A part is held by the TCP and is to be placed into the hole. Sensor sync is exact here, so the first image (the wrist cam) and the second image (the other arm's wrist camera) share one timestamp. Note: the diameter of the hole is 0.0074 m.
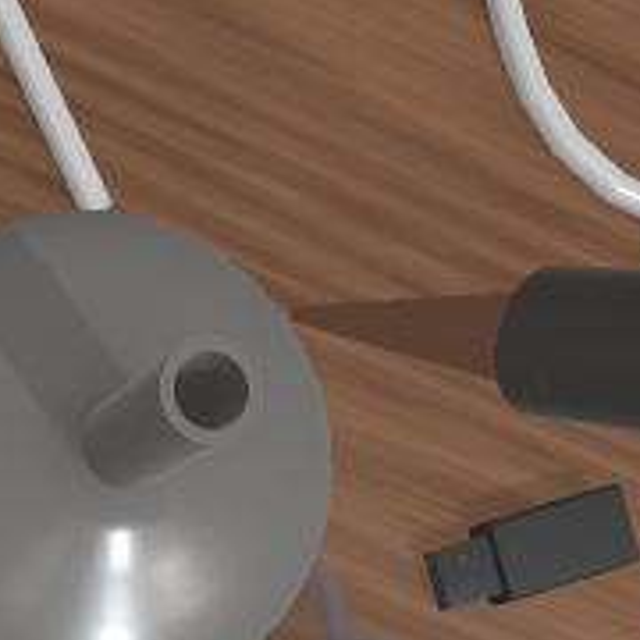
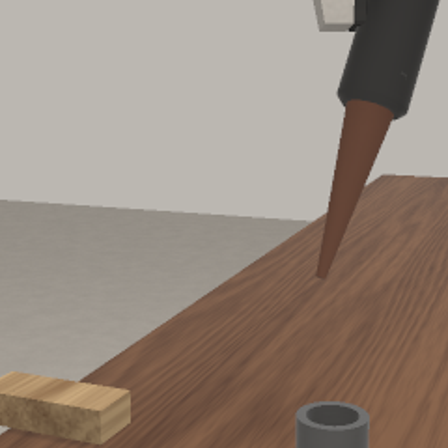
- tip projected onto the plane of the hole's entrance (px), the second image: (318, 415)
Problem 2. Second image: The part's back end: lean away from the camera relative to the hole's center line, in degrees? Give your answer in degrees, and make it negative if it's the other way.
22
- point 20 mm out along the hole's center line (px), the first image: (299, 335)
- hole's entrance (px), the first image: (211, 390)
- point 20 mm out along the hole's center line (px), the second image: (334, 273)
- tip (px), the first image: (296, 314)
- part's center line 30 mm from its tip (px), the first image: (600, 346)
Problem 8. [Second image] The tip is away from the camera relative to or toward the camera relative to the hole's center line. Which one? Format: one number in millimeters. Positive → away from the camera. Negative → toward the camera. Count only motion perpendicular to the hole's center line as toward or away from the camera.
0
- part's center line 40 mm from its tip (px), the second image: (399, 10)
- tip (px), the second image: (320, 277)
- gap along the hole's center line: 19 mm
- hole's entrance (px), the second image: (332, 415)
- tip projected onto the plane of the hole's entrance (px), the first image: (210, 370)
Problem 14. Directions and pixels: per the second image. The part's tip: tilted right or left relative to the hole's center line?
left
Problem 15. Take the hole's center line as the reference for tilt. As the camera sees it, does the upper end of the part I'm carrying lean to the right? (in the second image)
Yes
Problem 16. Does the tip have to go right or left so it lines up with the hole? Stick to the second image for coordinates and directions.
right
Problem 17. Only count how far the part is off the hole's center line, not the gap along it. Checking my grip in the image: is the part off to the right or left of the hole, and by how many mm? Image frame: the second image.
Left, 2 mm
